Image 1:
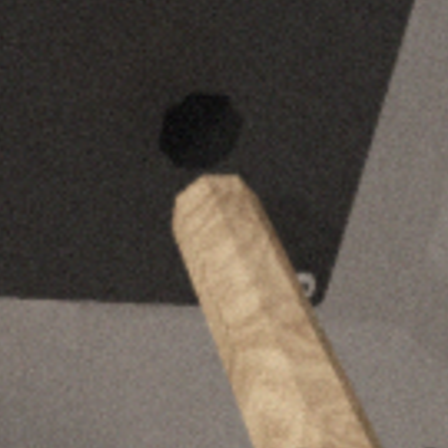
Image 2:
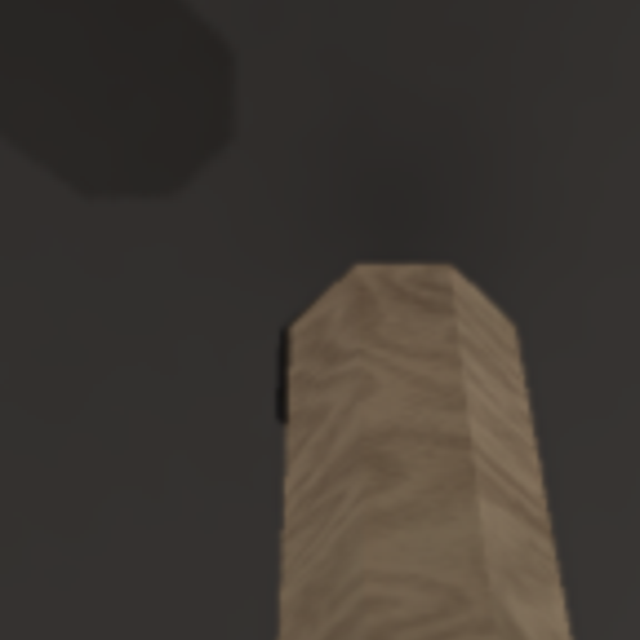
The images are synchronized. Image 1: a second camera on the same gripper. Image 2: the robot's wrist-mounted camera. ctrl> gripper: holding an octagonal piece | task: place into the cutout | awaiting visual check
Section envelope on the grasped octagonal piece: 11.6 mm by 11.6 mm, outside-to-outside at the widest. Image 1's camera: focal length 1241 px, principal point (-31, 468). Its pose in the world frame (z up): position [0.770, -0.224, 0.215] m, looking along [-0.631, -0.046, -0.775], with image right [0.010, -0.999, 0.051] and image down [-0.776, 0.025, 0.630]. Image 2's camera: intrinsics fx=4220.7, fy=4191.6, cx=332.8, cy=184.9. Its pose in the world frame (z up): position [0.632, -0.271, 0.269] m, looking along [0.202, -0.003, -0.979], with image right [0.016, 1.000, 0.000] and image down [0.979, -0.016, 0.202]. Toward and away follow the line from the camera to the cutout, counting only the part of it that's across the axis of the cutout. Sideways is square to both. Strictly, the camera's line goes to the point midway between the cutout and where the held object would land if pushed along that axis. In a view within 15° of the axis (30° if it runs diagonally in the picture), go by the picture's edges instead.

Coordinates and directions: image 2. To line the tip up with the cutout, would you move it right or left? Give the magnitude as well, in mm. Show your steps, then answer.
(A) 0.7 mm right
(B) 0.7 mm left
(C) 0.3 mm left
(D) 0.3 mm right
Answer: Tip at (402, 367), cutout at (386, 380)
Gap along the axis ≈ 16.1 mm
Pushed straight in, it lands at (398, 297)
Its miss has a component of 11.7 px right
Scale that way ≈ 17.82 px/mm
Offset = 11.7 / 17.82 = 0.7 mm
Final answer: B

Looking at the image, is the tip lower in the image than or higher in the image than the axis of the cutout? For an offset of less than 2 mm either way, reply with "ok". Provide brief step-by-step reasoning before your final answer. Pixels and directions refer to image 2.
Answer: Tip at (402, 367), cutout at (386, 380)
Gap along the axis ≈ 16.1 mm
Pushed straight in, it lands at (398, 297)
Its miss has a component of 82.6 px up in the image
Scale that way ≈ 17.2 px/mm
Offset = 82.6 / 17.2 = 4.8 mm
Final answer: Higher
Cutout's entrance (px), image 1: (200, 131)
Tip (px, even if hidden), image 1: (213, 209)
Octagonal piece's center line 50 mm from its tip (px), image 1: (302, 415)
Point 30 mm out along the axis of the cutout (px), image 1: (244, 225)
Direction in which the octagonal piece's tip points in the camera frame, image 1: [-0.05, -0.63, 0.77]
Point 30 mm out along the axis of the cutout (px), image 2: (393, 529)
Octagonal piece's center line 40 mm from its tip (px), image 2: (417, 593)
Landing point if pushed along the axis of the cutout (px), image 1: (191, 161)
